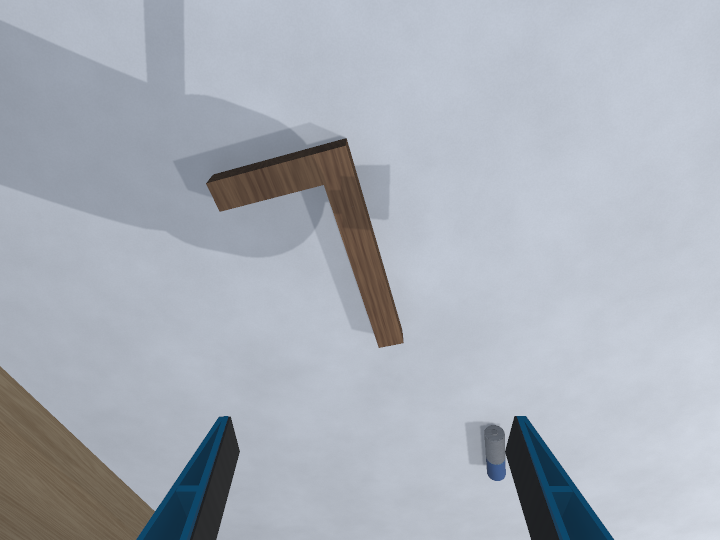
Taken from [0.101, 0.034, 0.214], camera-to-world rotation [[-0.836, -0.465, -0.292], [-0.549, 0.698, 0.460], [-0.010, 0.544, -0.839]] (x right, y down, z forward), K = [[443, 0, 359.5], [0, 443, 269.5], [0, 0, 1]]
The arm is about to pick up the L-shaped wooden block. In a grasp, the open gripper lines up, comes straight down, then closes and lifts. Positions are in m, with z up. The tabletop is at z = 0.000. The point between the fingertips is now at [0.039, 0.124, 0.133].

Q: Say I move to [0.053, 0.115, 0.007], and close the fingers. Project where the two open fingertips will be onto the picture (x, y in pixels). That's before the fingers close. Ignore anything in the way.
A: [278, 204] and [433, 203]

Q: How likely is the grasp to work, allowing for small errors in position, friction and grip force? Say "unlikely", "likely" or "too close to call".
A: unlikely
